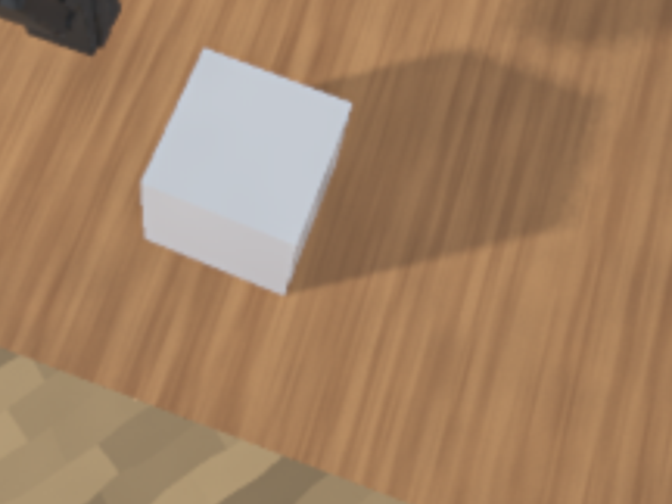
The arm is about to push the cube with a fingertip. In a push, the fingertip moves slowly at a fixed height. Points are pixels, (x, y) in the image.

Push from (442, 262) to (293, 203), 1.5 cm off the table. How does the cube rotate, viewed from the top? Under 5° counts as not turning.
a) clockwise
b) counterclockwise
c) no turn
c
